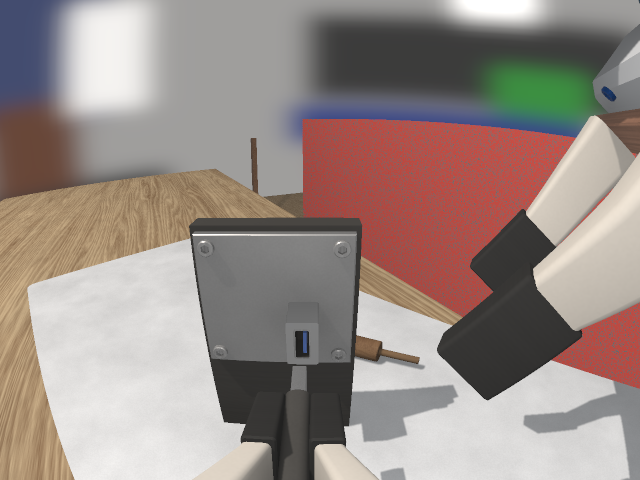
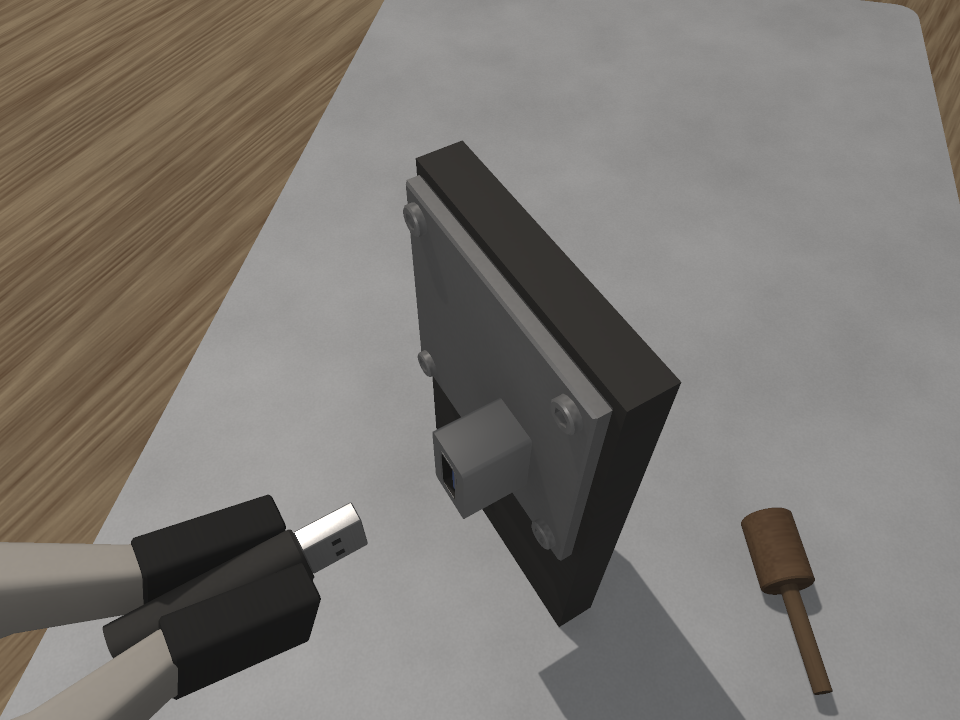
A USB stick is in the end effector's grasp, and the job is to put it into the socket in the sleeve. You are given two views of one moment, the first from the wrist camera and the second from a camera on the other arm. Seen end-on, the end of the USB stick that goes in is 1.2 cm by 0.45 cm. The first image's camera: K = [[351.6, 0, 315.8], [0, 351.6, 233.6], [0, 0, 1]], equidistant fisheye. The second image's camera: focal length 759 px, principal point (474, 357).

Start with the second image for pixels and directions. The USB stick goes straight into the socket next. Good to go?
Yes. It's lined up and straight, so slide it straight in.
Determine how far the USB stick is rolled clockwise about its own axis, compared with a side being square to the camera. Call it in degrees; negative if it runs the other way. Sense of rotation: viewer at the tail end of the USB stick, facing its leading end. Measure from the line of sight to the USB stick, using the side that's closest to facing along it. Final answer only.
-24
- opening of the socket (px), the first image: (302, 344)
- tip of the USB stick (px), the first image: (300, 379)
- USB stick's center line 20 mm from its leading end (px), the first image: (297, 424)
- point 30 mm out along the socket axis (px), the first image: (298, 400)
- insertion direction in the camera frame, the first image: [0.00, -0.32, 0.95]
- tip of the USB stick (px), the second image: (360, 523)
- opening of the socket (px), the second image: (448, 476)
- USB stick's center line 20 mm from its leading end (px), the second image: (263, 574)
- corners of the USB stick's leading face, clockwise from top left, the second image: (351, 501), (361, 520), (368, 544), (358, 526)
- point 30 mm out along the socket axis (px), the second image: (312, 549)
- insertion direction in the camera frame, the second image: [0.86, -0.42, 0.30]
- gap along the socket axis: 20 mm
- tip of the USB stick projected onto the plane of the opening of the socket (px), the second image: (448, 476)
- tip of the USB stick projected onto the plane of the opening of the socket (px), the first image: (302, 344)
